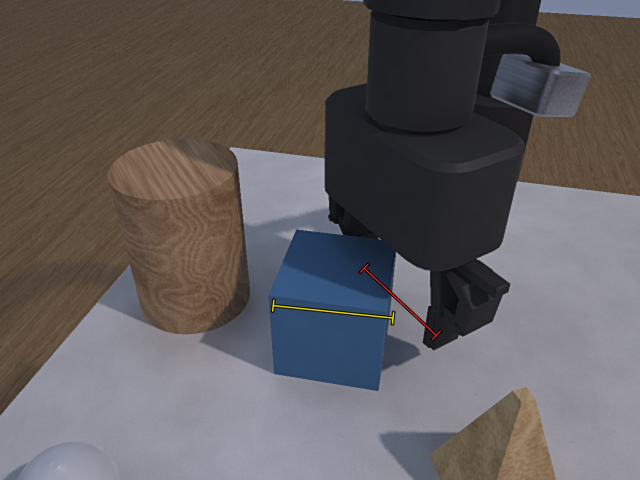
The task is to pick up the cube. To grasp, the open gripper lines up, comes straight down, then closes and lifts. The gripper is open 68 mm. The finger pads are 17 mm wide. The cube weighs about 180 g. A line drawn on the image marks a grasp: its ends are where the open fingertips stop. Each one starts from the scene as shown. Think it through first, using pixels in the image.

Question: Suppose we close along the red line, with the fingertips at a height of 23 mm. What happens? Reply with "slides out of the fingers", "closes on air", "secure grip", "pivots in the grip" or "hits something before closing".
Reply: Open fingertips: (364, 268) and (436, 335)
Way in: clear.
The fingers overlap it by 36 mm from their tips.
They meet a corner or a slope.
That's too steep for friction to hold.
Answer: slides out of the fingers

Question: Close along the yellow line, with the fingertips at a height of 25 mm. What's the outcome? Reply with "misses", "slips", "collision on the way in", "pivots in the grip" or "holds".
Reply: Open fingertips: (273, 305) and (393, 318)
Way in: the body of the gripper hits the wooden cylinder at (204, 192).
Answer: collision on the way in
